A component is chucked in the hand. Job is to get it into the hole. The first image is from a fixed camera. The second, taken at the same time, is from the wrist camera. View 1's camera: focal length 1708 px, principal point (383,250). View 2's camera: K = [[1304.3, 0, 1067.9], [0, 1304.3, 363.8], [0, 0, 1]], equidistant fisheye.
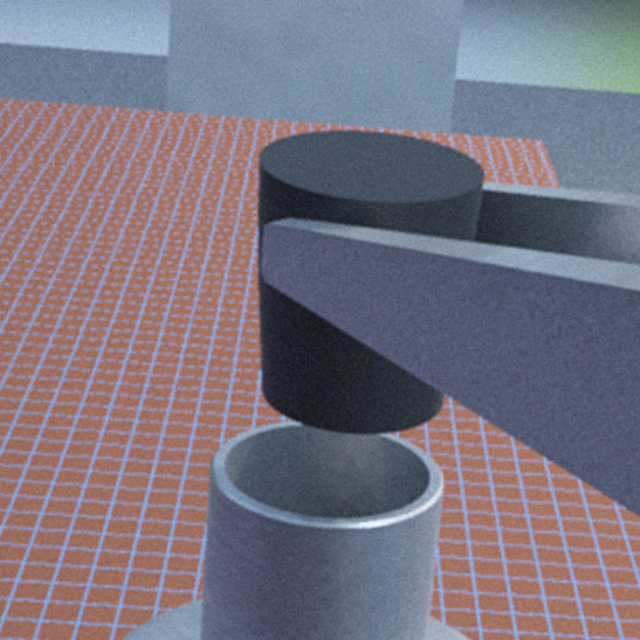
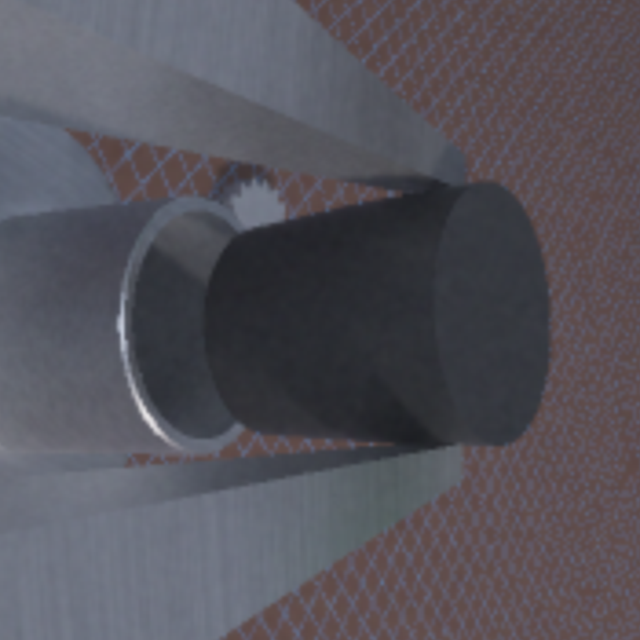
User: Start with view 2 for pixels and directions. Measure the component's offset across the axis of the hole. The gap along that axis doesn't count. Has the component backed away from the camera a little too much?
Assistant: No

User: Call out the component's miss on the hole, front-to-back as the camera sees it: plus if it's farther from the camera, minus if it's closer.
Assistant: -2.3 mm

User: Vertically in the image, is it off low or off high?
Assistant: Low

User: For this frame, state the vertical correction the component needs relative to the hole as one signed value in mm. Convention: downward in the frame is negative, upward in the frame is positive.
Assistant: +1.1 mm

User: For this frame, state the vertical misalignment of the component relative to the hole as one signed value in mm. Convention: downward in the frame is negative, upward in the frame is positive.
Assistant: -1.1 mm

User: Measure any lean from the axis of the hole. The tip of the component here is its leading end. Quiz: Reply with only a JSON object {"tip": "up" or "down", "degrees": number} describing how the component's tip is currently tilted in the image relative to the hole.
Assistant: {"tip": "down", "degrees": 2}

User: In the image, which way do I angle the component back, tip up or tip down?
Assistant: Tip up

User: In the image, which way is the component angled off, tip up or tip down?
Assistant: Tip down
